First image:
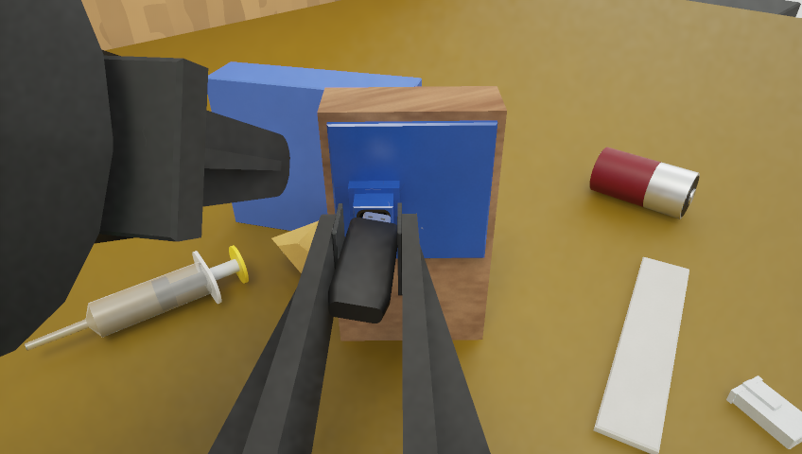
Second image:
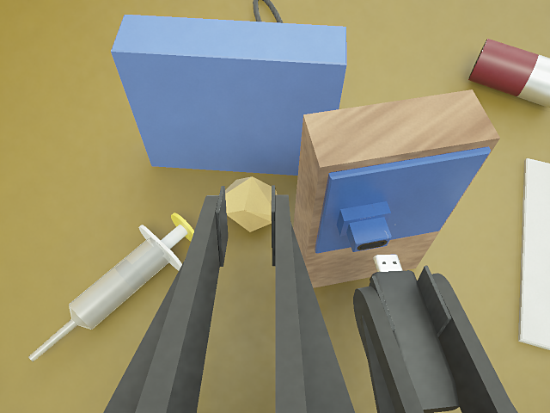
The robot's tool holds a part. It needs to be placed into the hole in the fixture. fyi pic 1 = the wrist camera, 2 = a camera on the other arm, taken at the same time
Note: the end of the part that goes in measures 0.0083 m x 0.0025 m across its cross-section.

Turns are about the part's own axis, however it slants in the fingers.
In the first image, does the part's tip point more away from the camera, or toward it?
away

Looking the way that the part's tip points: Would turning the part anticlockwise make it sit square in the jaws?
yes

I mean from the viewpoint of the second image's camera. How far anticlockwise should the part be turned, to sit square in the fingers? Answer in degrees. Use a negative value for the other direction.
+10

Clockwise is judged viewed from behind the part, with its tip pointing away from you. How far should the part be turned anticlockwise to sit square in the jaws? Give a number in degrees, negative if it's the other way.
+10
